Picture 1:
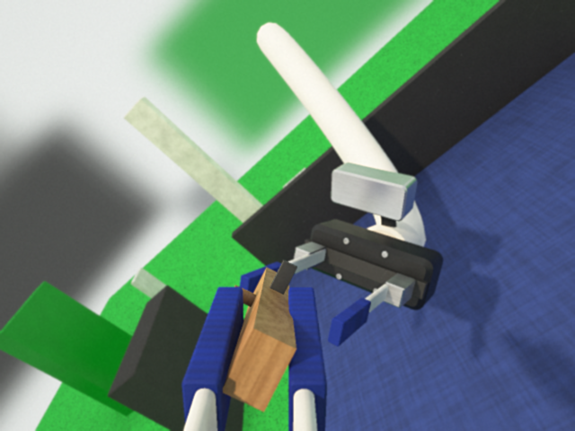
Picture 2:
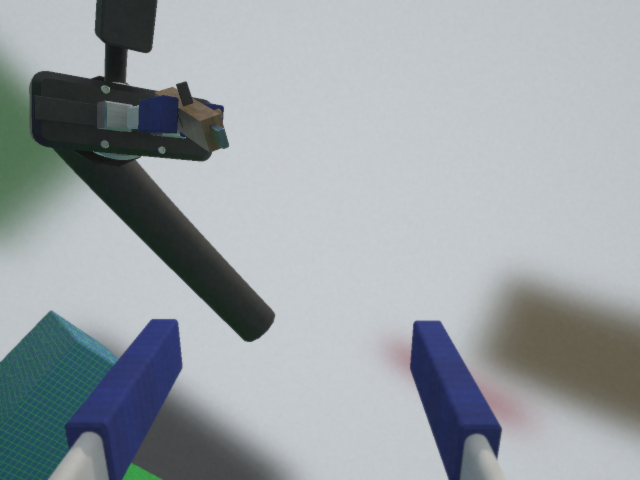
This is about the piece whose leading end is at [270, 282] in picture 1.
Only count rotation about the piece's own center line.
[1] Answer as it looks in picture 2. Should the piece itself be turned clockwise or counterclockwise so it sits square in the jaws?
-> clockwise
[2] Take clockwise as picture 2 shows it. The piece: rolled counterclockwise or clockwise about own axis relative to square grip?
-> counterclockwise
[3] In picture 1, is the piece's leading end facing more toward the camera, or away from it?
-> away
